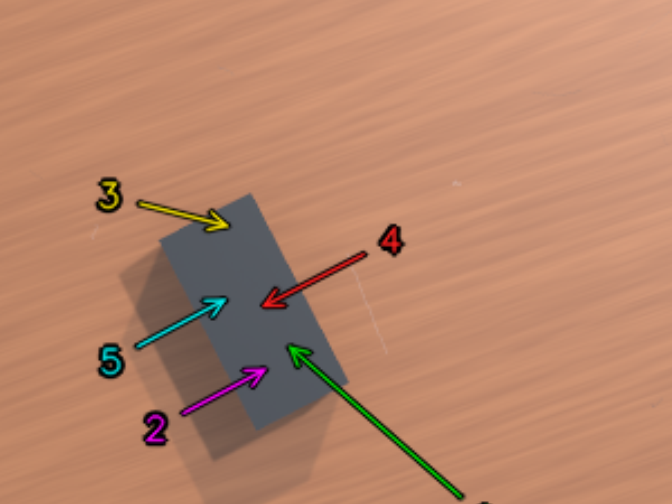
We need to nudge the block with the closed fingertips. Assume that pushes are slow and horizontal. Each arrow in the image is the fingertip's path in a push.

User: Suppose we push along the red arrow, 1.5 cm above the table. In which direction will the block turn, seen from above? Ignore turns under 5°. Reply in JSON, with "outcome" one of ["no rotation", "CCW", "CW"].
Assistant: {"outcome": "no rotation"}
